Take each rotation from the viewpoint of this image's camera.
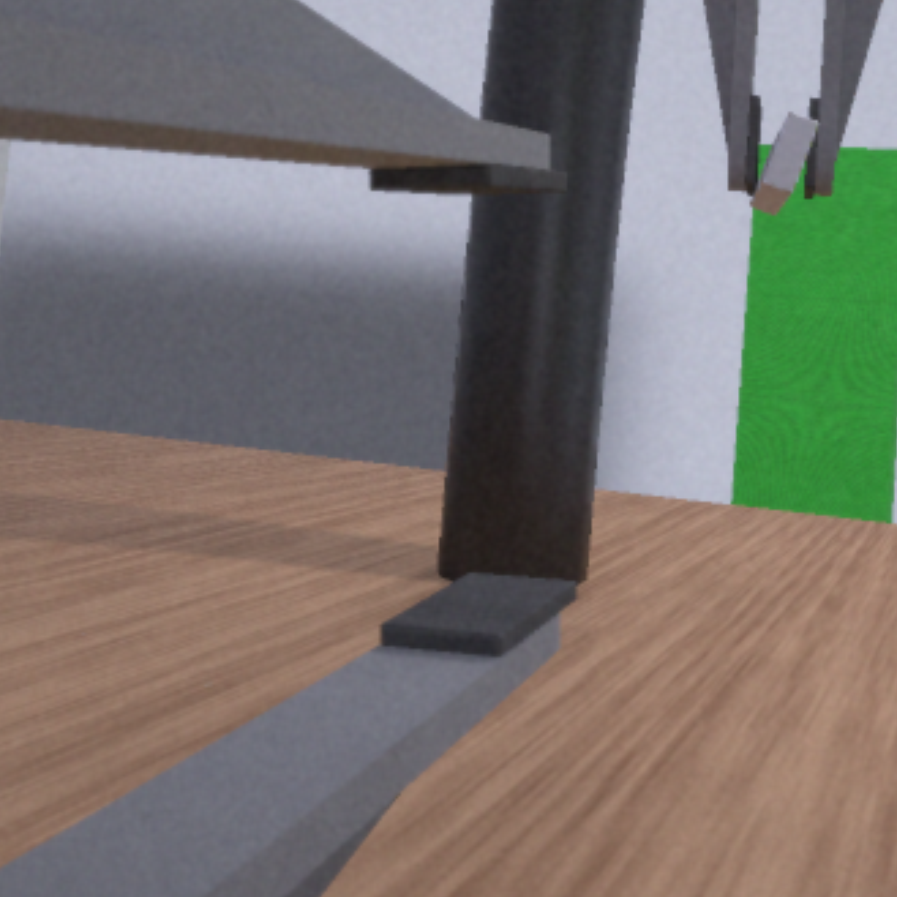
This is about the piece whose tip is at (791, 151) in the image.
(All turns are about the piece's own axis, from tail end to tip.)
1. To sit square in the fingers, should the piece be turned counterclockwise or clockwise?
Counterclockwise
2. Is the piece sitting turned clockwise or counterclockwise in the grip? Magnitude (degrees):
17.1° clockwise
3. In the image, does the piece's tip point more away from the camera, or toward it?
Toward
